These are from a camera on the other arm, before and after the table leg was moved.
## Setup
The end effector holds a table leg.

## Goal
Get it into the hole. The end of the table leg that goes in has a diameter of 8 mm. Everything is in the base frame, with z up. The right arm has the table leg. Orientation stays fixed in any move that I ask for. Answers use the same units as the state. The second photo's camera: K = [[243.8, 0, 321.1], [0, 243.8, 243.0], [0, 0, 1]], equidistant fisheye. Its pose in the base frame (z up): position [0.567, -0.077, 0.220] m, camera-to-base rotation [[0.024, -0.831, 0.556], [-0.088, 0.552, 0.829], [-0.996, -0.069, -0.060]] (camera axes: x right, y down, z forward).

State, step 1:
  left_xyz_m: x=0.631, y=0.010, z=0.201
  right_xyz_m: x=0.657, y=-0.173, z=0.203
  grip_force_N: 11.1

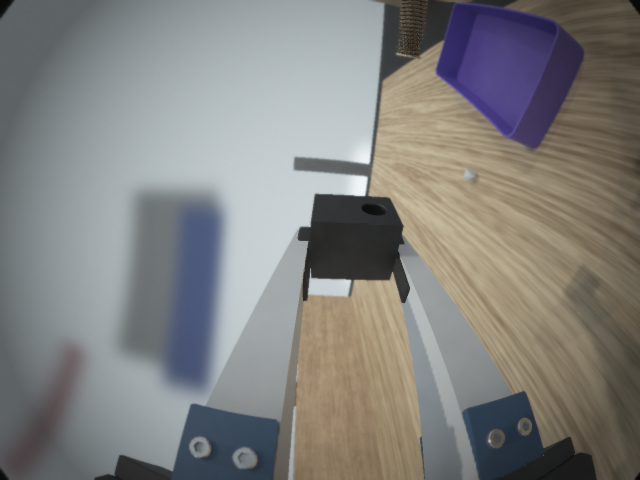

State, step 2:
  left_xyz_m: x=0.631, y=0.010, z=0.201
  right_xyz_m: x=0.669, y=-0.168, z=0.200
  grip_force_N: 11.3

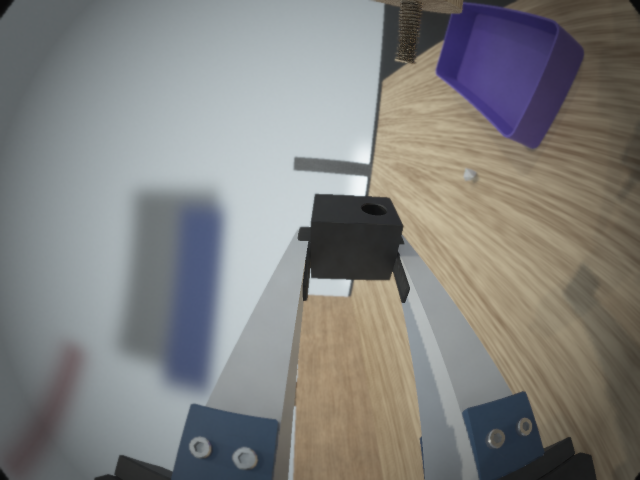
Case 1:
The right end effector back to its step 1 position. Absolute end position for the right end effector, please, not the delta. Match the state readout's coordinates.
x=0.657, y=-0.173, z=0.203

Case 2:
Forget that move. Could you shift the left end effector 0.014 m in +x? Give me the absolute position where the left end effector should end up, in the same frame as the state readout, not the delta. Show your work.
Now at x=0.631, y=0.010, z=0.201
Move by x=0.014, y=0.000, z=0.000
x: 0.631 + 0.014 = 0.645
y: 0.010 + 0.000 = 0.010
z: 0.201 + 0.000 = 0.201
=> x=0.645, y=0.010, z=0.201
